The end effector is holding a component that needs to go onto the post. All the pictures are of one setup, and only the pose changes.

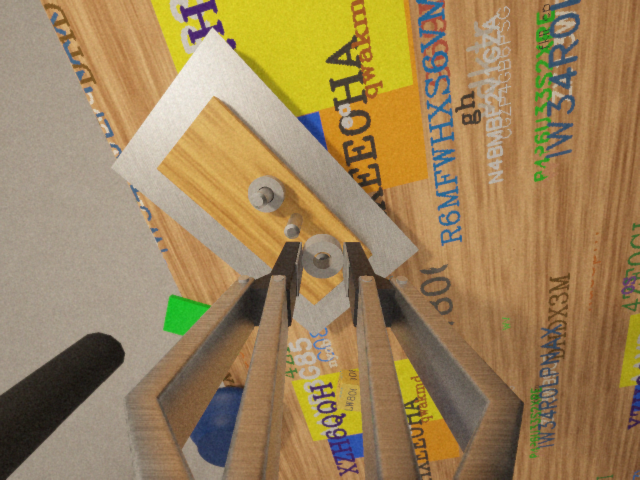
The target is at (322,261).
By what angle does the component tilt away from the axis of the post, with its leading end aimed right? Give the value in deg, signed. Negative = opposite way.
-1
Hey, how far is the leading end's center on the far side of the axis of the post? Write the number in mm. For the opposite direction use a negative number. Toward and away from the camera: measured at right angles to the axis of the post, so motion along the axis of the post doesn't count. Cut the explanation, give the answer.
-8.7
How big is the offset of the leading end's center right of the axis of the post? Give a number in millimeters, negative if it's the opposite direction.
-0.1
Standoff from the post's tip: 4.1 mm

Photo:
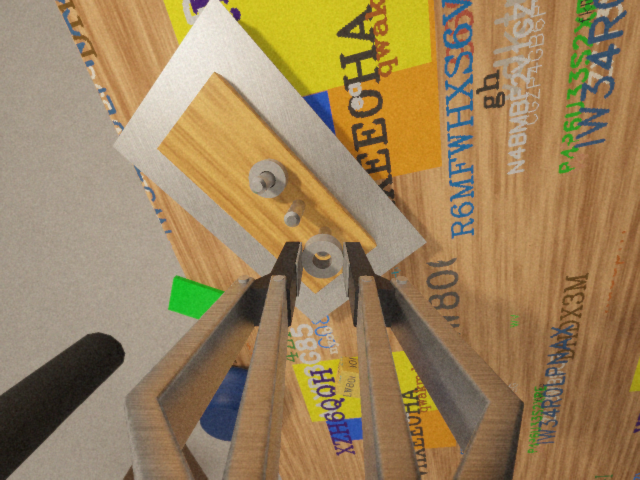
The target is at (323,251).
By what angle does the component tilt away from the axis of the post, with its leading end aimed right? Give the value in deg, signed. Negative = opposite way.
0
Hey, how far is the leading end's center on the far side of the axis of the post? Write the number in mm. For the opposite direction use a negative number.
0.0
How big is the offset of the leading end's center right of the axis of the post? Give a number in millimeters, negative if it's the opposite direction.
0.0
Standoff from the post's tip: 0.5 mm

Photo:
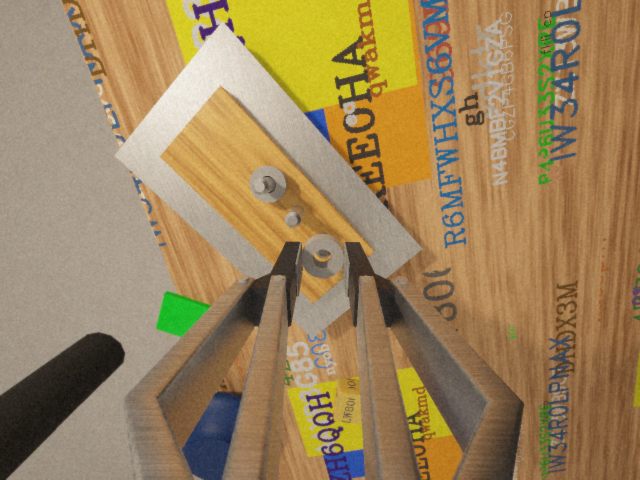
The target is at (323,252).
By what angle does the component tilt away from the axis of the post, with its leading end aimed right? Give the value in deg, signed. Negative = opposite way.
0
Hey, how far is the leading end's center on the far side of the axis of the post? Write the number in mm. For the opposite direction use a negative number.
0.1
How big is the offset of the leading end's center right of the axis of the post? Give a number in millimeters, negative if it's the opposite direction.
-0.6
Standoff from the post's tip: 1.1 mm

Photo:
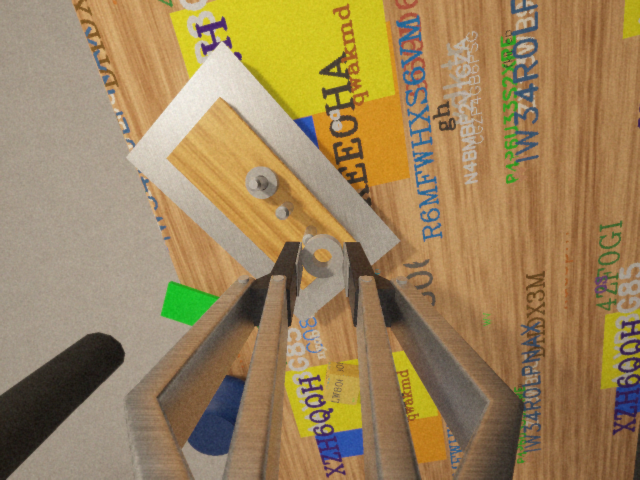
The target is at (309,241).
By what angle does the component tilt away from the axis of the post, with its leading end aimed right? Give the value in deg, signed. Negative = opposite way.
4
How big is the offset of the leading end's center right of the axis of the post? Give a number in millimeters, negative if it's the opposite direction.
10.7
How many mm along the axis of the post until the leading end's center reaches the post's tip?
Hard to tell at this size: probably 17 to 37 mm. A closer look would help.

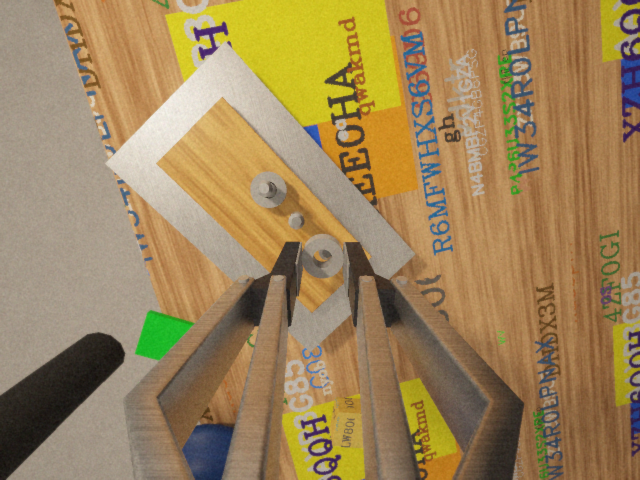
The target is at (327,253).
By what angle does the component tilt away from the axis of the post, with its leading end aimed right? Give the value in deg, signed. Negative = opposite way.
5
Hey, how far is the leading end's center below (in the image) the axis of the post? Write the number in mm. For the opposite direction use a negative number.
-0.7
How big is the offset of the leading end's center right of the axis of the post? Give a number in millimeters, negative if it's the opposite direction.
-3.1
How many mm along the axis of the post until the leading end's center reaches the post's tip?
Hard to tell from nearly end-on: probably 0 to 10 mm. A side view would help.

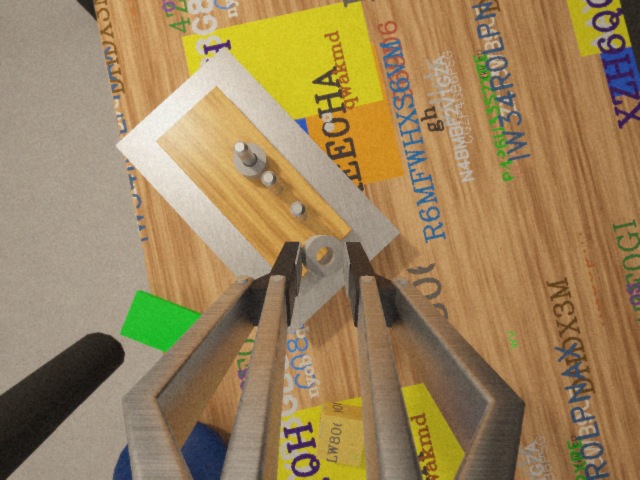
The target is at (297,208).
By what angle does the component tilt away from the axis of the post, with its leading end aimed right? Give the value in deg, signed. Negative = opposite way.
-20
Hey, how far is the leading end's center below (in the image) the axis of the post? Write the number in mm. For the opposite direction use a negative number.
30.3
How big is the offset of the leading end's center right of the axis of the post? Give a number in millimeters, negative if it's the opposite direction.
14.7
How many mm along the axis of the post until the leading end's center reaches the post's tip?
Hard to tell from nearly end-on: probably 0 to 13 mm. A side view would help.

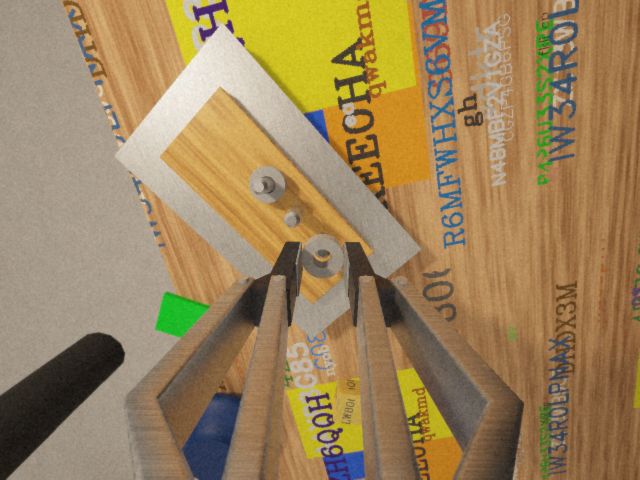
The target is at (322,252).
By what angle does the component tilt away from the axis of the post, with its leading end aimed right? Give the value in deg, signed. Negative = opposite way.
0
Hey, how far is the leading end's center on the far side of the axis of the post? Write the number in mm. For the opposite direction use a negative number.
0.0
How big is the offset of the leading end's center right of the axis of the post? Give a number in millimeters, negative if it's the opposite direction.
0.0
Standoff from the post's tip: 1.3 mm

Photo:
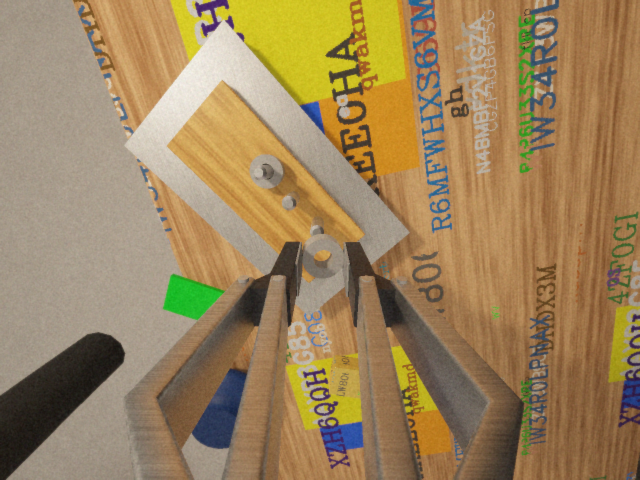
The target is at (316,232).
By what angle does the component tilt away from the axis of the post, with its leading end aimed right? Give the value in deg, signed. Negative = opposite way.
-6
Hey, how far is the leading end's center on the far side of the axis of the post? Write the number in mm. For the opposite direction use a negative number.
7.2
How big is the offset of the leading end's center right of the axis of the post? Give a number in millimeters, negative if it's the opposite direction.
3.8
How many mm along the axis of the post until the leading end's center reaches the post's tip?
Hard to tell from nearly end-on: probably 11 to 31 mm. A side view would help.
